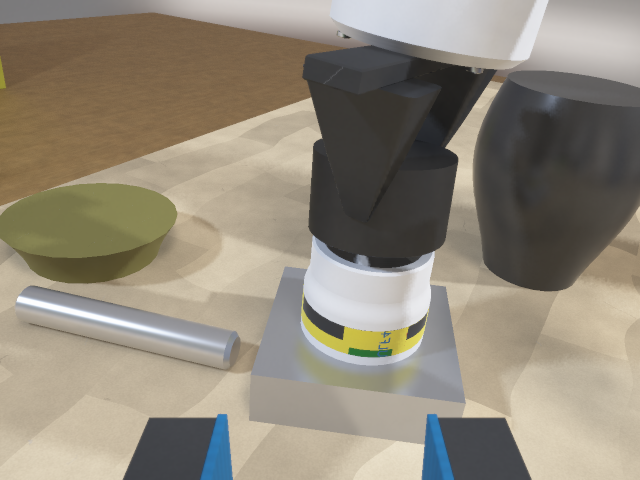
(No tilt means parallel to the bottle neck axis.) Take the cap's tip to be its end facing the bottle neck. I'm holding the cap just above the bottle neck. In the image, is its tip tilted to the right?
Yes

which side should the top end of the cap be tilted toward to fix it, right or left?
right

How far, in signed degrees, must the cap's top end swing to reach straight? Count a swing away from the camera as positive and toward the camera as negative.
-5°

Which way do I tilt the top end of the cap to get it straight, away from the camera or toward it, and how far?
Toward the camera, 5 degrees

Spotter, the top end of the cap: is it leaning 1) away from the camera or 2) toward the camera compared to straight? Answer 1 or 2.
1

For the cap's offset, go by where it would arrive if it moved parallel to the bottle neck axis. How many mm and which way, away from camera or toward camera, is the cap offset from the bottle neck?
1.4 mm toward the camera.

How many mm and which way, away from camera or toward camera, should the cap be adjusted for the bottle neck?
1.4 mm away from the camera.
